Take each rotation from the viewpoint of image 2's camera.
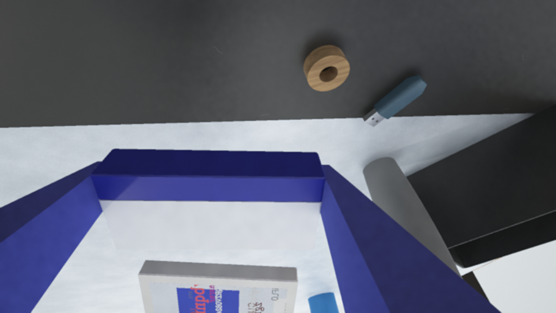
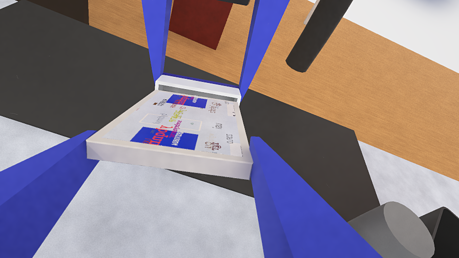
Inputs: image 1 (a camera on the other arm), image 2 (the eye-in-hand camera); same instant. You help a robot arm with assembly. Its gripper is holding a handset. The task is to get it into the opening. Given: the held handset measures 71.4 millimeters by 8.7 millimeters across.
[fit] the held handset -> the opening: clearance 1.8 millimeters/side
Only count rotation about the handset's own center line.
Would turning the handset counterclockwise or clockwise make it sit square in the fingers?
Counterclockwise
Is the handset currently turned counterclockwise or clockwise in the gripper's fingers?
Clockwise
